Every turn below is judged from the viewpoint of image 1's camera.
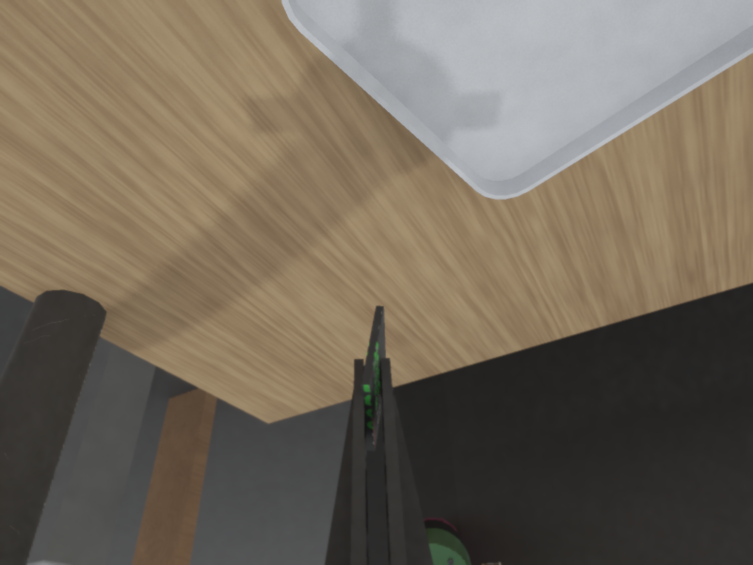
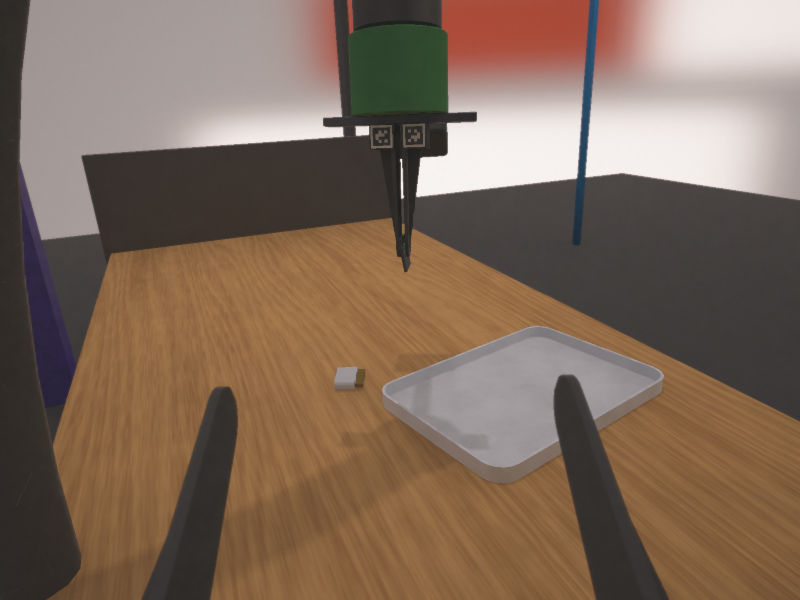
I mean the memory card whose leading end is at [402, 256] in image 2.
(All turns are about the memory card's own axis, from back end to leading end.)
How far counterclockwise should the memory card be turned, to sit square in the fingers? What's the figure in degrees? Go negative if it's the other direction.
10
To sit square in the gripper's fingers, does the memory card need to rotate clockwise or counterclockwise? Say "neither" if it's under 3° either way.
counterclockwise
